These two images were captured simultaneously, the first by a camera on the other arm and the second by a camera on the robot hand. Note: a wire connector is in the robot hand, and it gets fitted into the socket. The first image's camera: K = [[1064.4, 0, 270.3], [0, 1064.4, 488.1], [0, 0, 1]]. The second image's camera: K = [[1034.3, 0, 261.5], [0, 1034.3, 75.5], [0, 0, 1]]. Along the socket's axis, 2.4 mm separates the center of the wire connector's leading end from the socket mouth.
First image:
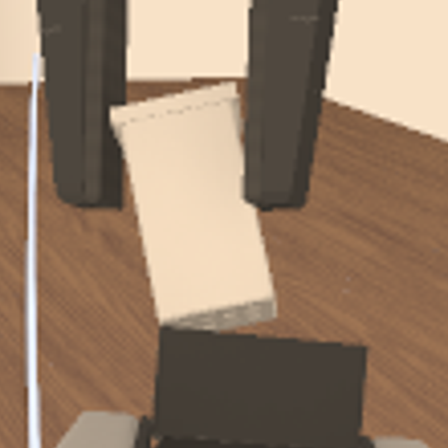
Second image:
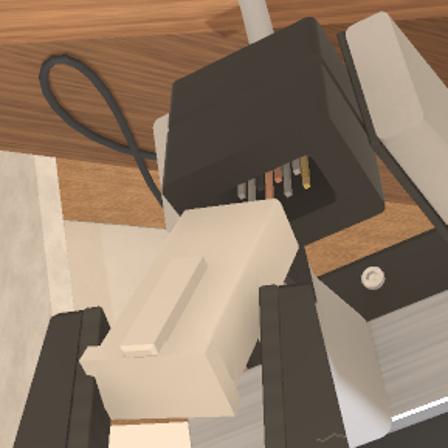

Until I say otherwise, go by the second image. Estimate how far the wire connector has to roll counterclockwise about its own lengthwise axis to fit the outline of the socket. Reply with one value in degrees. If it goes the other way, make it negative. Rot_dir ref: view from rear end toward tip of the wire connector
7
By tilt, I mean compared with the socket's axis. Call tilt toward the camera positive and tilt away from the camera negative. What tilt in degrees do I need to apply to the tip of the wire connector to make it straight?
+3°
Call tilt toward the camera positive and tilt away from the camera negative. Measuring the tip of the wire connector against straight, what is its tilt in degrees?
-3°
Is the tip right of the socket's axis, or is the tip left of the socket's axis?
Left
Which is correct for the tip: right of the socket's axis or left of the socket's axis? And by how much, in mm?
4 mm left
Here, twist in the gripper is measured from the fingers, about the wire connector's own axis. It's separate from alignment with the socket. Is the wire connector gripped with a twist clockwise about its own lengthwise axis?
No
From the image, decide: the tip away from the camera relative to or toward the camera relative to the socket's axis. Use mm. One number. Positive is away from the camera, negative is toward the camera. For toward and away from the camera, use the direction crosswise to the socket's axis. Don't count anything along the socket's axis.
2
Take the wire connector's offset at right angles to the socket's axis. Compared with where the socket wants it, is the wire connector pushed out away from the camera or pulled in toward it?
Pushed out
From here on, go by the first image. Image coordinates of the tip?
(220, 320)
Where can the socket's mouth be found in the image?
(259, 346)
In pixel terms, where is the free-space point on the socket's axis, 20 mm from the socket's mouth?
(274, 169)
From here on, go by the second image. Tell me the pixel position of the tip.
(241, 228)
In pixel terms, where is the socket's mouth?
(274, 199)
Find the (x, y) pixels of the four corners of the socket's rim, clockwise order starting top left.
(208, 198), (309, 153), (340, 199), (241, 242)
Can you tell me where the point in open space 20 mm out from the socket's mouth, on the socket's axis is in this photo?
(280, 324)
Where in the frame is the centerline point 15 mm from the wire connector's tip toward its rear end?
(195, 314)
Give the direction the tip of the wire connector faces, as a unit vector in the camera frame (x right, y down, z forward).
[0.31, -0.49, 0.82]
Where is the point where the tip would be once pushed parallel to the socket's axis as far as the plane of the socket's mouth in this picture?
(240, 215)
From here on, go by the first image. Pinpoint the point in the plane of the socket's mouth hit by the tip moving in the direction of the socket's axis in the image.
(218, 342)
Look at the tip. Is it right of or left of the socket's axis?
Left
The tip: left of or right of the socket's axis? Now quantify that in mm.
5 mm left
